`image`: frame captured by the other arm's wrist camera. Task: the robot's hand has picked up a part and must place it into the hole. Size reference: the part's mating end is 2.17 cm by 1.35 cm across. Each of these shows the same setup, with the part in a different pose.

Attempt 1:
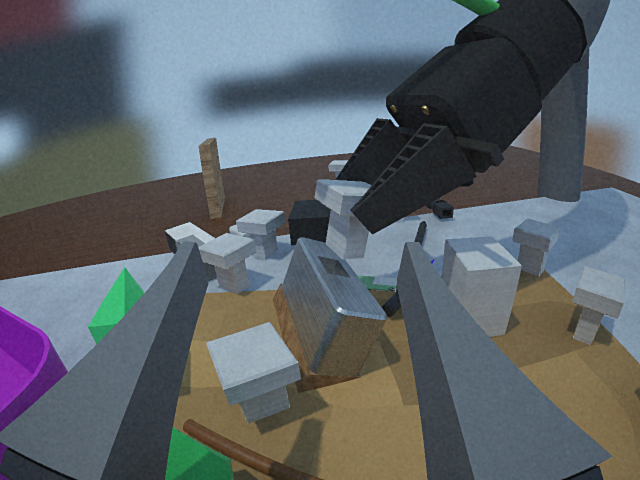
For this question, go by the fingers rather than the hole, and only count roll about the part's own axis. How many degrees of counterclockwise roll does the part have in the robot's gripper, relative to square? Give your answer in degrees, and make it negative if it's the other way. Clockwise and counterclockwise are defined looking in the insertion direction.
9
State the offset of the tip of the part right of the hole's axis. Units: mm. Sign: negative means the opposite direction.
2.3
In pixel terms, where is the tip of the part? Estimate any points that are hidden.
(344, 250)

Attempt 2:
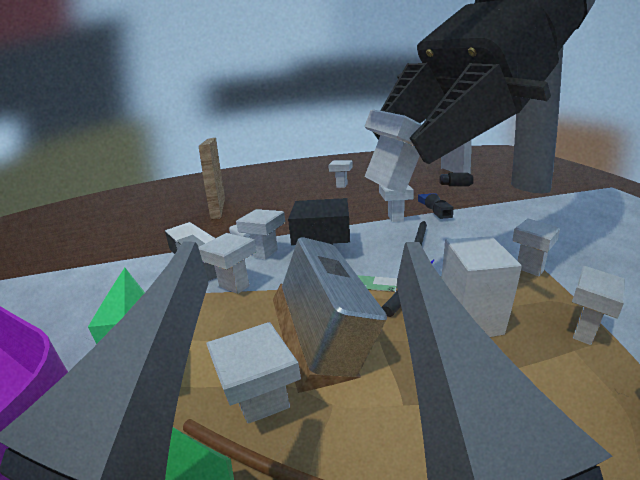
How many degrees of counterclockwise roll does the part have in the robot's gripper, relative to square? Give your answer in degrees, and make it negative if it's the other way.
0
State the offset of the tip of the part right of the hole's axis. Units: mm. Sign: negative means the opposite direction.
9.5
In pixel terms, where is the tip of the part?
(383, 185)

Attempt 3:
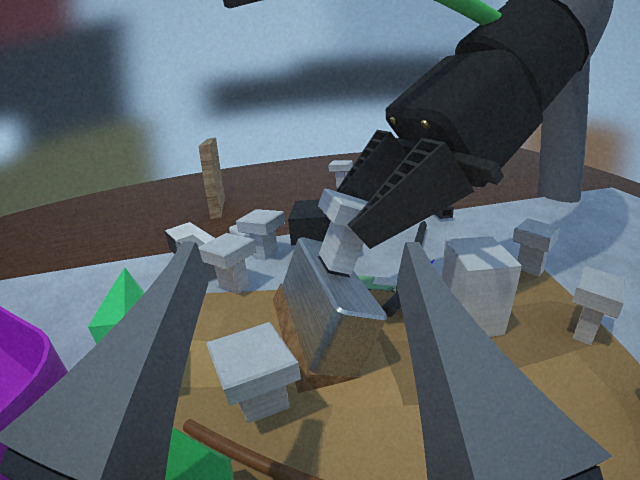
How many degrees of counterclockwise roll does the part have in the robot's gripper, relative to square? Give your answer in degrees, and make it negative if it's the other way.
0
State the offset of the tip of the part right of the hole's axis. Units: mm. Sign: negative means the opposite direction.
0.0
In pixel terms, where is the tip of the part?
(334, 263)

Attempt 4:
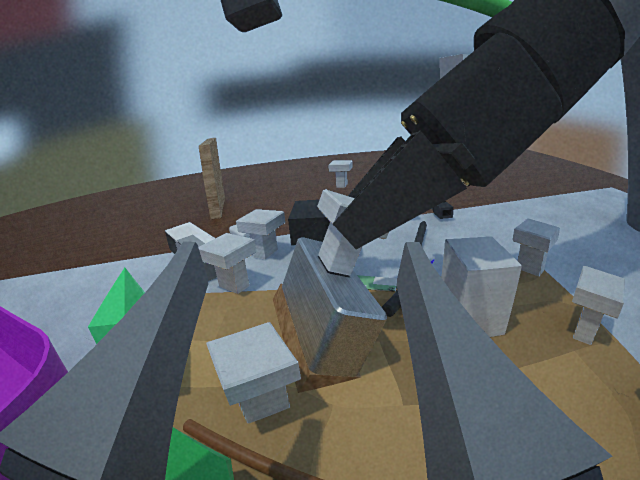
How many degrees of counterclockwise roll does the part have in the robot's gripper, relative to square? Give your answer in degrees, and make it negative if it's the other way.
22
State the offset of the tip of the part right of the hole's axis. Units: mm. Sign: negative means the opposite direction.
-0.1
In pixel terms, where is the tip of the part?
(333, 264)

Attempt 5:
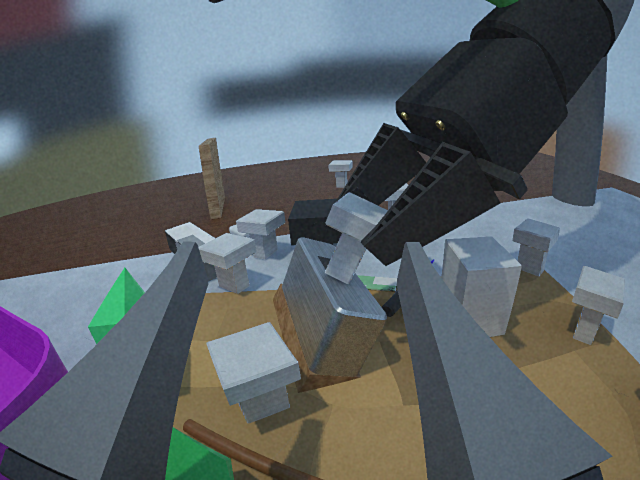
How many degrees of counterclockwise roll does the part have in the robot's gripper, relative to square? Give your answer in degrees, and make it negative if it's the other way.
-32
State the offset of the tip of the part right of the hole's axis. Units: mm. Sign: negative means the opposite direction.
4.9
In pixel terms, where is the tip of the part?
(341, 270)

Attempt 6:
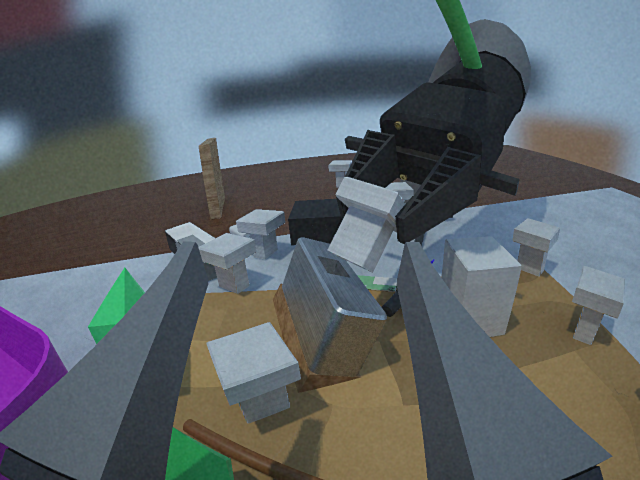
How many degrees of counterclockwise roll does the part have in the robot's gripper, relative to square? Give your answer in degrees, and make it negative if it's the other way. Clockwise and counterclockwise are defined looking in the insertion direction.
0
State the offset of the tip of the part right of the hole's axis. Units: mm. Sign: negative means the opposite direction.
7.1
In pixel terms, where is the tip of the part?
(350, 261)
